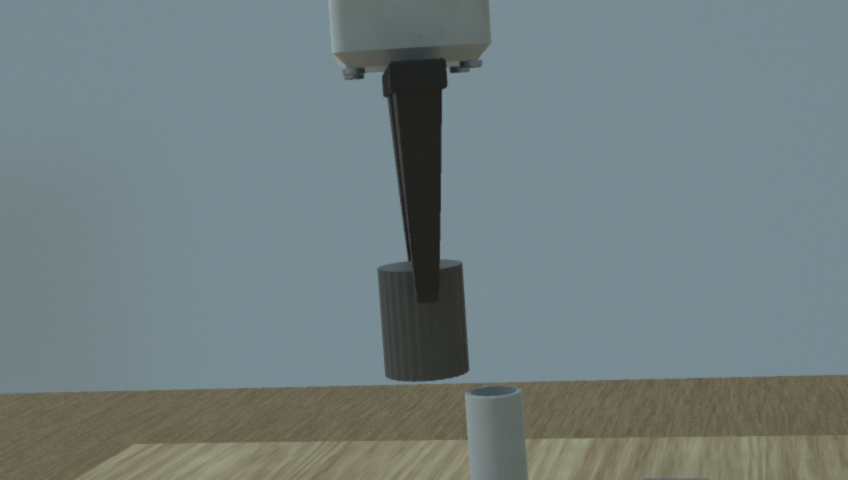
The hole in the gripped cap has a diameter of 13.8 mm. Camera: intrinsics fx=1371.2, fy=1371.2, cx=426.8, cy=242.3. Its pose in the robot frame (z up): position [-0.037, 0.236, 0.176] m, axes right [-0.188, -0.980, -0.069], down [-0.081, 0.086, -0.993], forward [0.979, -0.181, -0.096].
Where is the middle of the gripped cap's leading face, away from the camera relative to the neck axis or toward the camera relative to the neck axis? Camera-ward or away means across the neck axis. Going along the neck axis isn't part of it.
away
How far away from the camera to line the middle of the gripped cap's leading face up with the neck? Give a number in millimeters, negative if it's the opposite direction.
-10.9
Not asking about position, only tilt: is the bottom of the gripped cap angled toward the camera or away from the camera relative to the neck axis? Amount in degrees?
away, 1°
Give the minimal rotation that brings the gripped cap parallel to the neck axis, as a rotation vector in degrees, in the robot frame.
[0, 1, 0]
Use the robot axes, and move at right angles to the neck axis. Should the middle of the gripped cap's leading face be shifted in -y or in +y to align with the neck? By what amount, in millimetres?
-y, 12.4 mm
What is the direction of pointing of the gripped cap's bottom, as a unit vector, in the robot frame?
[0.02, 0.00, -1.00]
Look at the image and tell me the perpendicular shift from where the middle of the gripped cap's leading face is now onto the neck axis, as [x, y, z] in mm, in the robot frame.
[-13.6, -12.4, 0.0]
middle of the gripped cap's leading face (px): (427, 372)
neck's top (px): (493, 391)
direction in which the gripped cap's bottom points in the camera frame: [0.07, 0.99, 0.11]
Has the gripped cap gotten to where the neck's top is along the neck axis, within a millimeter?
no
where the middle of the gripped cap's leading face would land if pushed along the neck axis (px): (428, 385)
